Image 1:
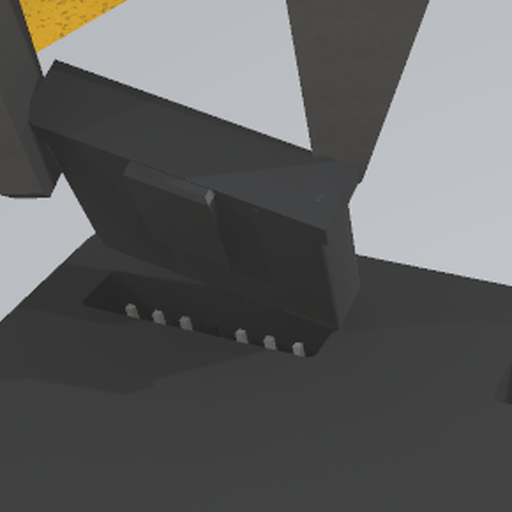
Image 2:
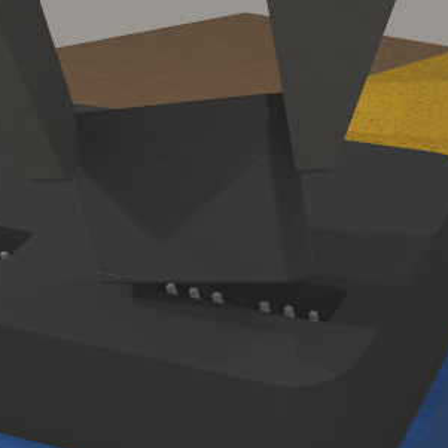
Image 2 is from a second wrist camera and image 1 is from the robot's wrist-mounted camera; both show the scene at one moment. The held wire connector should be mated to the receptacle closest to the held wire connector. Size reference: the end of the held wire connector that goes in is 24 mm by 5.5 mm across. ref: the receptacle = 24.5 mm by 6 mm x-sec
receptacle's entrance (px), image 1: [208, 312]
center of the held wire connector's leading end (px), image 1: [231, 265]
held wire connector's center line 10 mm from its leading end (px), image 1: [206, 196]
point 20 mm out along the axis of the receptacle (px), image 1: [152, 93]
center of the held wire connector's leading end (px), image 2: [204, 278]
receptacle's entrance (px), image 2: [236, 287]
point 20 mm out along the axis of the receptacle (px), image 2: [187, 100]
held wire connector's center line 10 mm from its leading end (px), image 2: [183, 175]
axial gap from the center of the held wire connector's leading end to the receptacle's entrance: 3.1 mm
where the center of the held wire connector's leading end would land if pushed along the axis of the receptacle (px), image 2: [211, 303]
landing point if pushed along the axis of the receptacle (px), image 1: [237, 294]
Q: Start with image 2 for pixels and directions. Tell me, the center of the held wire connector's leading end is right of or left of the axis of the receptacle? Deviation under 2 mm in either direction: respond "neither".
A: left
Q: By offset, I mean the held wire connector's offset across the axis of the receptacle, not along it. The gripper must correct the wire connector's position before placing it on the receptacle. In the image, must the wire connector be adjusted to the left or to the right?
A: To the right
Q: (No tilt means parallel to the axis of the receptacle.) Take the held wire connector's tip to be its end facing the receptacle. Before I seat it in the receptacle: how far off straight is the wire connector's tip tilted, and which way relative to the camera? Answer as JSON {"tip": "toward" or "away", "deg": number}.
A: {"tip": "toward", "deg": 24}
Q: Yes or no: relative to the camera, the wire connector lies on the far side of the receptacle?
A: No
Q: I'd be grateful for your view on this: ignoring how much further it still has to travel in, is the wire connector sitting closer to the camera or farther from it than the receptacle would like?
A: closer
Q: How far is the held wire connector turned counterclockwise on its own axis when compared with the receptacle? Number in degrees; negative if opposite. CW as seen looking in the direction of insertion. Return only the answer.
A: -1
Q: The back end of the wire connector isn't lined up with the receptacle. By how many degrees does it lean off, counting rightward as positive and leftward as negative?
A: +5°
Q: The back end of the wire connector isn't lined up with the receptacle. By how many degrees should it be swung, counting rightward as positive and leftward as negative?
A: -5°
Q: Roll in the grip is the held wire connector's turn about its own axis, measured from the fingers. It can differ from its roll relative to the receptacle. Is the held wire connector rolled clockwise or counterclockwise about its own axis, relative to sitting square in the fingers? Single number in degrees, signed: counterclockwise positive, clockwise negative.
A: -23
